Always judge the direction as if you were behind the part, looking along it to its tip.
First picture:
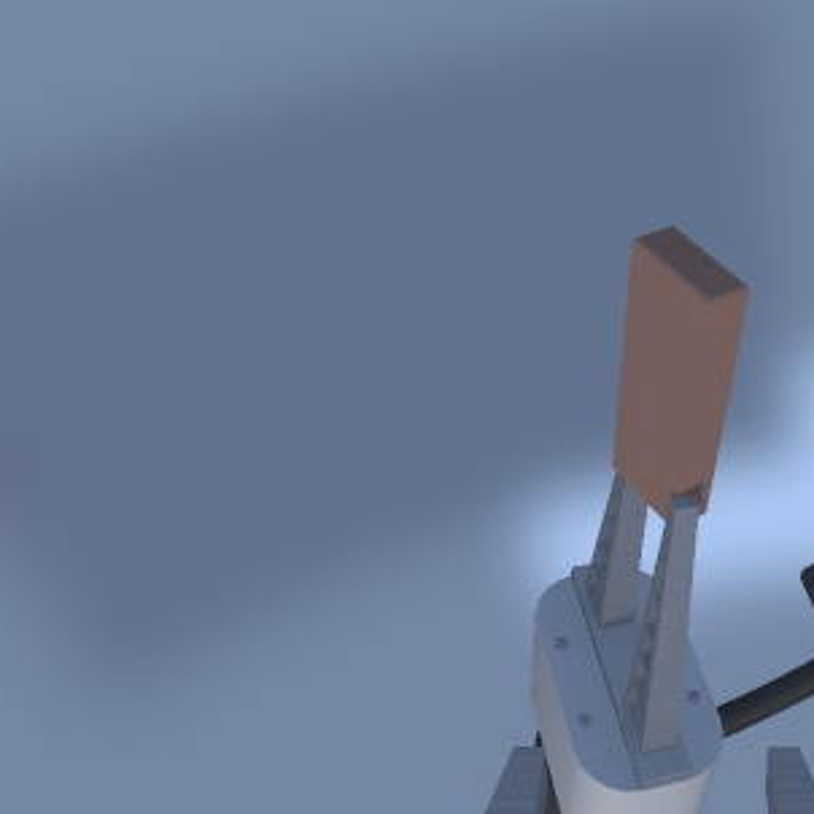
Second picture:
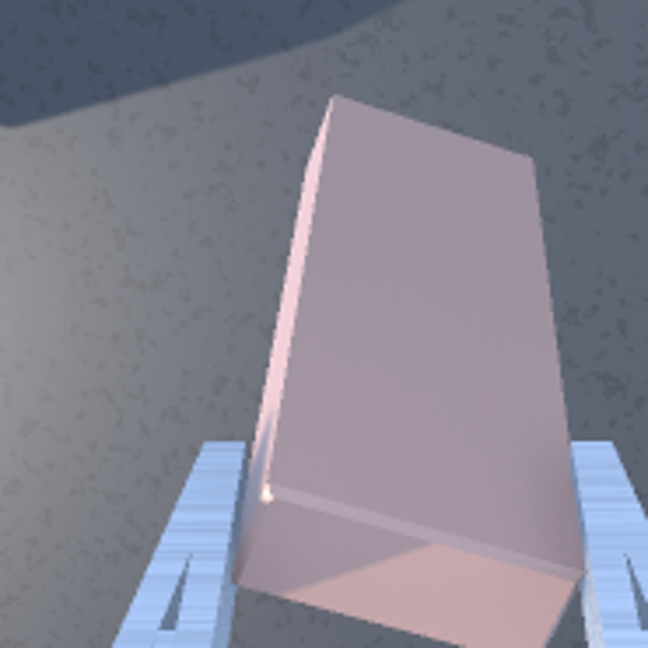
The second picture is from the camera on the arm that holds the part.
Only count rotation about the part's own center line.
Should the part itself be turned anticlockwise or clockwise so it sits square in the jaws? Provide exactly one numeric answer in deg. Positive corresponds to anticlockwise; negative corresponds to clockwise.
19
